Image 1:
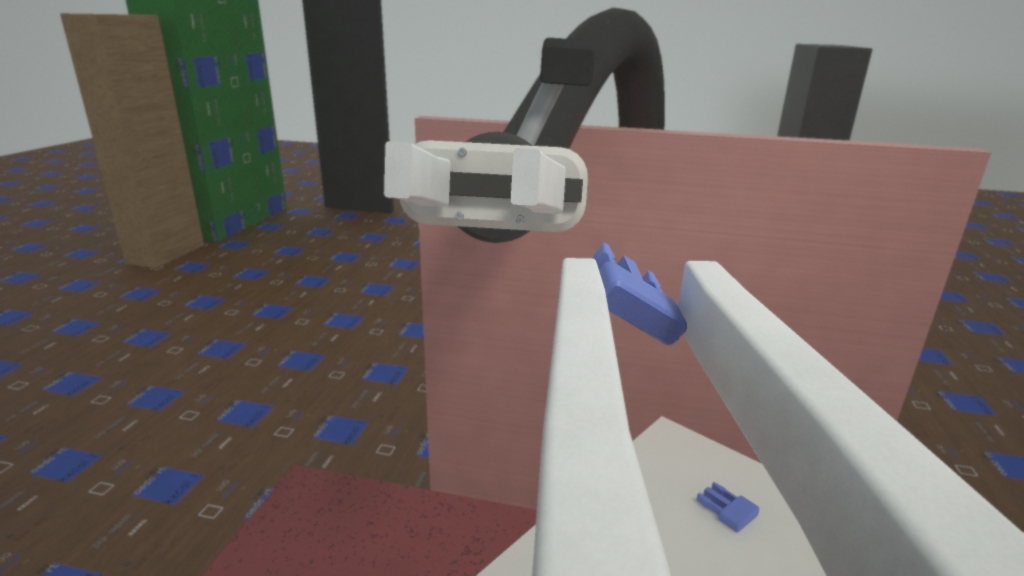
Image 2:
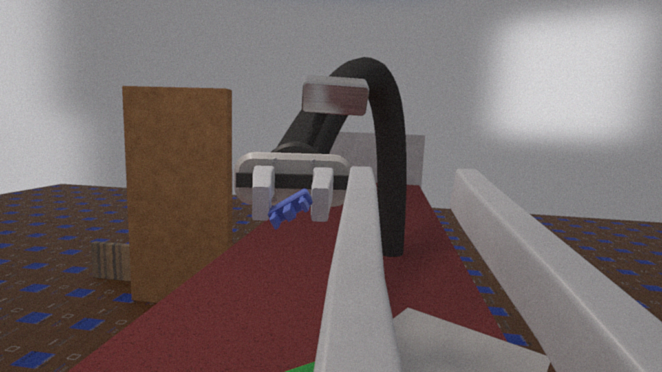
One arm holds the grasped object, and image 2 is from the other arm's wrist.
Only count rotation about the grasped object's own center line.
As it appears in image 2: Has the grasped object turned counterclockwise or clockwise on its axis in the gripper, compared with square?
Counterclockwise
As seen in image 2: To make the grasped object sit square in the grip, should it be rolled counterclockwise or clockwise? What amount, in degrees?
Clockwise, 31.5°
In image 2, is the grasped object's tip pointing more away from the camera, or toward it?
Toward
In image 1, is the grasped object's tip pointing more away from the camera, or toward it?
Away
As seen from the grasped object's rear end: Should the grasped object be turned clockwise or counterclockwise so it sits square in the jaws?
Counterclockwise
